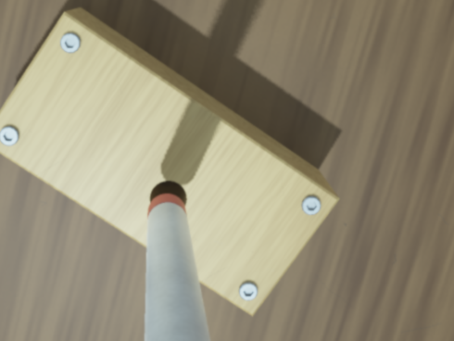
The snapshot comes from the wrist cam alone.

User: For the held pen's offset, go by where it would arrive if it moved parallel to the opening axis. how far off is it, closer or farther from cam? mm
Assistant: closer, 1.4 mm
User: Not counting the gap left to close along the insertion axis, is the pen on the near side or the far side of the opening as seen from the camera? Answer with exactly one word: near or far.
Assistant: near
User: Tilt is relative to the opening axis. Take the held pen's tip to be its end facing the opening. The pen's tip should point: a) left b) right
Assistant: b
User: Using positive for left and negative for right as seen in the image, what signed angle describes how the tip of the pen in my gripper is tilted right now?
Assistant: 1.8°
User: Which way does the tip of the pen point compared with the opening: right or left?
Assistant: Left
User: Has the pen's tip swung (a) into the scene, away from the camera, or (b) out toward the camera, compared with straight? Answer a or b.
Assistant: a
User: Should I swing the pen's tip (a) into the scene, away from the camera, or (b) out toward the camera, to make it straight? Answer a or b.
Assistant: b
